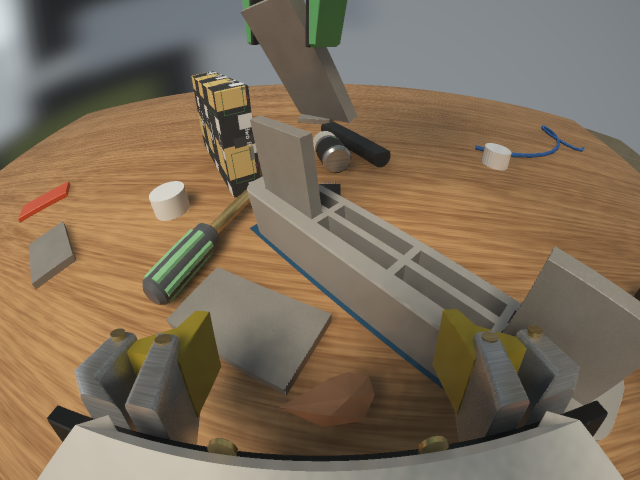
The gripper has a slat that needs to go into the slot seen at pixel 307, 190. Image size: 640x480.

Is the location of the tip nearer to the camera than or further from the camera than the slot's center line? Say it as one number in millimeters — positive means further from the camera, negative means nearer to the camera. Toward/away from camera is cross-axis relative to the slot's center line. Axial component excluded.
21

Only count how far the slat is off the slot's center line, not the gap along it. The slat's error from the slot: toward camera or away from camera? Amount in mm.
Away from camera, 21 mm.

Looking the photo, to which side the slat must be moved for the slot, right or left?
Left

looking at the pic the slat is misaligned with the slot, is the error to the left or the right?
to the right

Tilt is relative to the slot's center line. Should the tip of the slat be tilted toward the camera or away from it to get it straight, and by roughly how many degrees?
Toward the camera, 8°
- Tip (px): (326, 114)
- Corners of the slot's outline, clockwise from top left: (279, 179), (289, 174), (339, 202), (328, 208)
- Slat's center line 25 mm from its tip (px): (307, 76)
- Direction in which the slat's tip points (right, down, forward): [0.38, 0.54, 0.75]
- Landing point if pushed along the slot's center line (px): (331, 167)
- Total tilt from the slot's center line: 20°
